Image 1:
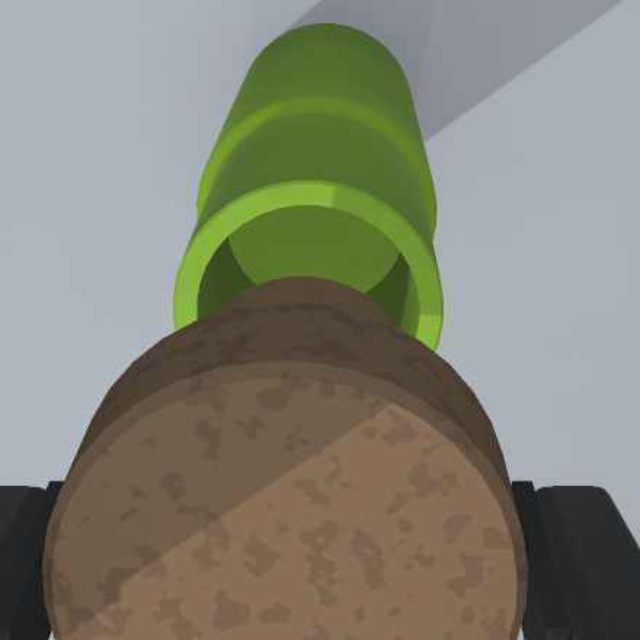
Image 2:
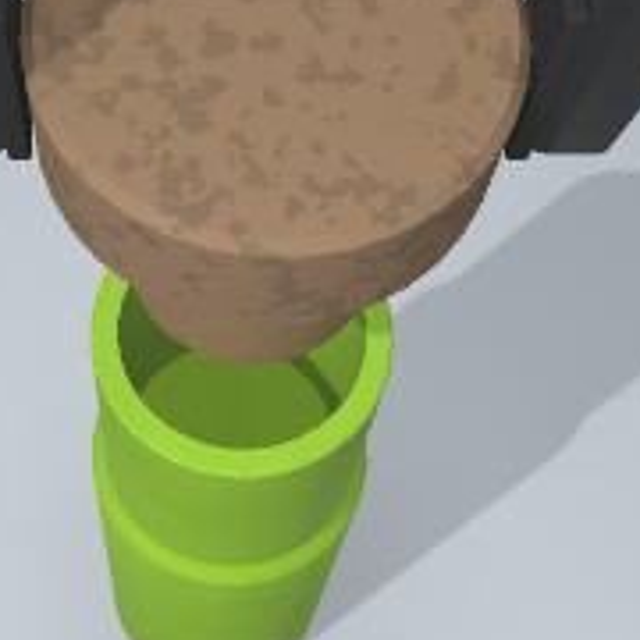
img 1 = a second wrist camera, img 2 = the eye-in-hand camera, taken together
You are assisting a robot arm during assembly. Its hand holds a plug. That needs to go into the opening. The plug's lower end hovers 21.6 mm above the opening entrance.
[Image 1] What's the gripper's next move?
It's lined up and straight, so slide it straight in.
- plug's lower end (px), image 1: (302, 382)
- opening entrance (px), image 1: (308, 311)
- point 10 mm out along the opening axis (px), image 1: (305, 342)
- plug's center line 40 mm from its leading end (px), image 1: (284, 591)
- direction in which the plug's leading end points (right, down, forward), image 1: [0.00, -0.26, 0.96]
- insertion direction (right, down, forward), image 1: [0.00, -0.26, 0.97]
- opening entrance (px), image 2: (242, 331)
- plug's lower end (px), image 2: (250, 248)
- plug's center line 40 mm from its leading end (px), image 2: (275, 21)
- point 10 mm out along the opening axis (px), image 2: (245, 295)
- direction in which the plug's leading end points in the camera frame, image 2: [0.00, 0.38, 0.92]
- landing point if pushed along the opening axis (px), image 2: (242, 331)
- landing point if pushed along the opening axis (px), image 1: (308, 311)

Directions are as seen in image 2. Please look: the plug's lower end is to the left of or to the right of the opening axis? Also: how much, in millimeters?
0.0 mm
